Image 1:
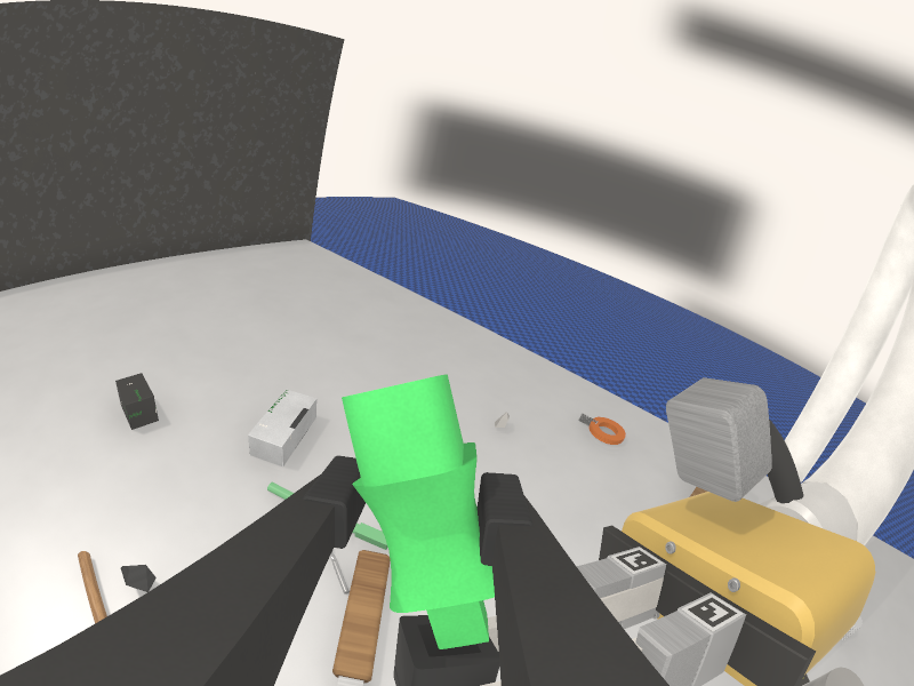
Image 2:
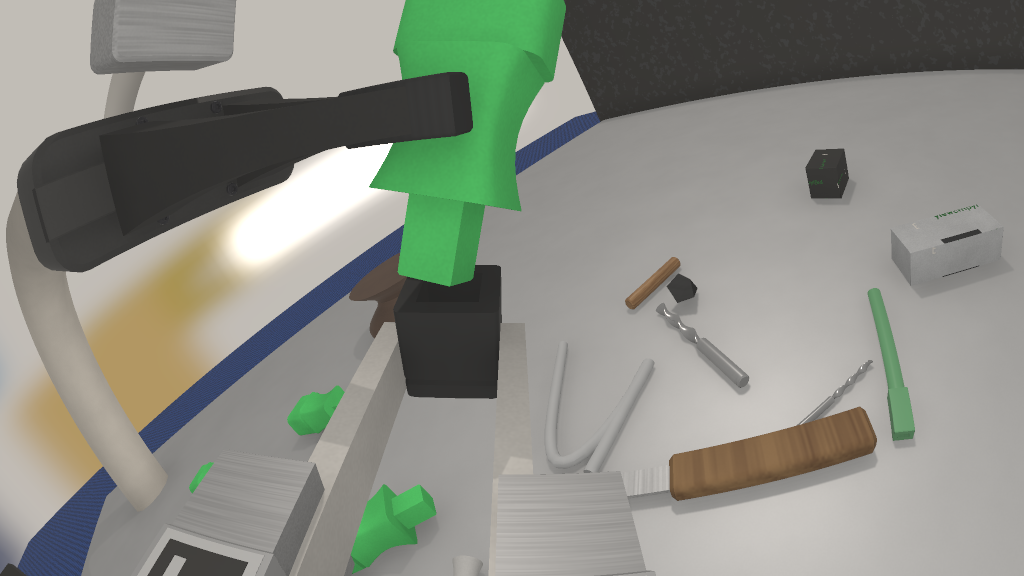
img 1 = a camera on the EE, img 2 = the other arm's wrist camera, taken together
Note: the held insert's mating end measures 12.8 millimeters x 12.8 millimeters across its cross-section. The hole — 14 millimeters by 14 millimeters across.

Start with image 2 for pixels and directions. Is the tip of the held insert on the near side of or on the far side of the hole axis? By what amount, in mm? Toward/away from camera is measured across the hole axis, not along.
3 mm to the near side
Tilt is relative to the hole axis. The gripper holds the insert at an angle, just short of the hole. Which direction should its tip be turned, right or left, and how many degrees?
Right, 13 degrees
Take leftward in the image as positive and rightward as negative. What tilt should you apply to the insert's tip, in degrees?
-13°
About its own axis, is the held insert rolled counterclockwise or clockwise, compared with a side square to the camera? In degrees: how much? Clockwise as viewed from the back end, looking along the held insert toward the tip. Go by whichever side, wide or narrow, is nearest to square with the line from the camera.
24 deg clockwise
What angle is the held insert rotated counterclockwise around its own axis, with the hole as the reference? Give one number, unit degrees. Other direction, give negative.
-18
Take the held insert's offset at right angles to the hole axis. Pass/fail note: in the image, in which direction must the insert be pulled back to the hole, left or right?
Right
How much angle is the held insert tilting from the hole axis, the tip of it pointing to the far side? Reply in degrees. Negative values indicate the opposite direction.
-17
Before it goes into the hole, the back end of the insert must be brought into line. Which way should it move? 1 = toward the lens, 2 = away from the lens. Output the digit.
1
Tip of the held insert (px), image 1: (464, 633)
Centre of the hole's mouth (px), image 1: (448, 638)
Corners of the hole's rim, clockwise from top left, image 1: (417, 624), (465, 622), (481, 652), (429, 656)
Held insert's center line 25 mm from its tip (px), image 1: (442, 552)
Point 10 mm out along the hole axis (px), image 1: (453, 610)
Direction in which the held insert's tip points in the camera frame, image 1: [0.22, 0.97, -0.07]
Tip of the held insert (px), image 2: (436, 277)
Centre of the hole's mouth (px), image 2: (450, 286)
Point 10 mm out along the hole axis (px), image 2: (447, 247)
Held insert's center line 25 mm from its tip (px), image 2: (454, 165)
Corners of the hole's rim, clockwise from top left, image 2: (426, 273), (482, 273), (478, 302), (415, 301)
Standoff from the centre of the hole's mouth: 4 mm
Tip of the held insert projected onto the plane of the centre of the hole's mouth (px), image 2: (437, 293)
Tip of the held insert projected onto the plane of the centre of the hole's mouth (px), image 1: (462, 643)
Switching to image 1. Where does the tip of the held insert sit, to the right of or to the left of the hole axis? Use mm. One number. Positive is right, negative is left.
+4
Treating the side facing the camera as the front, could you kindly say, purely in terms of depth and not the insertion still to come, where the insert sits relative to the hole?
In front of it
